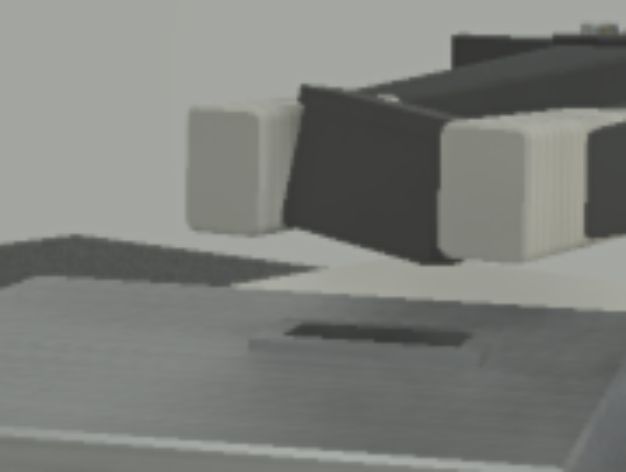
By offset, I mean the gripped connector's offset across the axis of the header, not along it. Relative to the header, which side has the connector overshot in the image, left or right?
Left
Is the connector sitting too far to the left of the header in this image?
Yes
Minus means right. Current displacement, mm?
1.2 mm
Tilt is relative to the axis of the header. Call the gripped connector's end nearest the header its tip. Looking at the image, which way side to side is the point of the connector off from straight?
Left
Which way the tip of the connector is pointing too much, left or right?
It points too much to the left.
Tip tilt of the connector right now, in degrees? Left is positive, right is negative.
+10°
